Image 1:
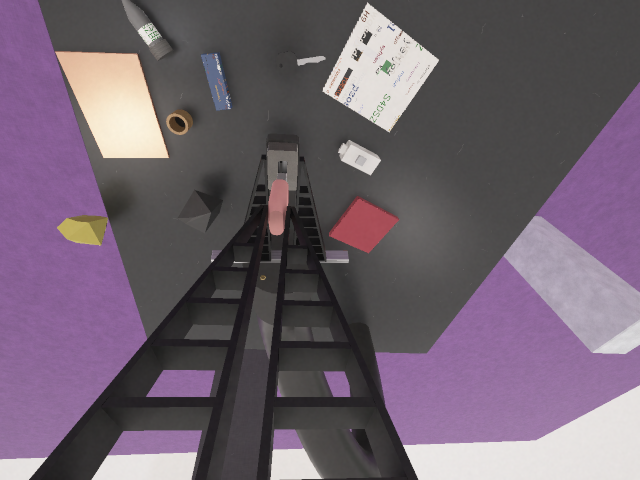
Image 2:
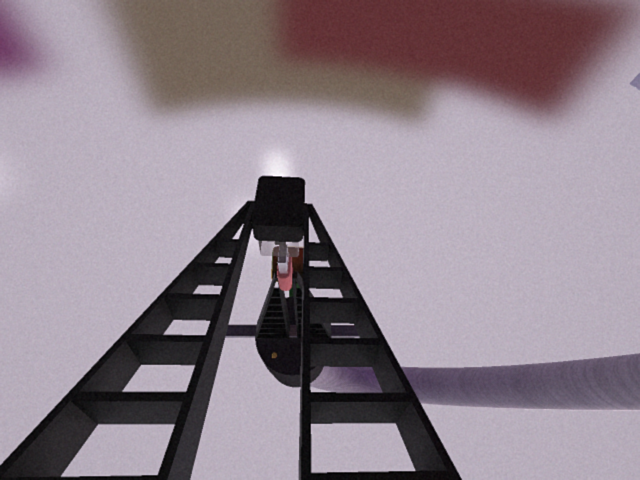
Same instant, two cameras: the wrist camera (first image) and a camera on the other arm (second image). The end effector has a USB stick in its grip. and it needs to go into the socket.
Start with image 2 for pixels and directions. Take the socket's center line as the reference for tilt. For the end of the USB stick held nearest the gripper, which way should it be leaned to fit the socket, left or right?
left
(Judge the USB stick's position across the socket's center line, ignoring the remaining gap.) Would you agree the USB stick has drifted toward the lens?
No
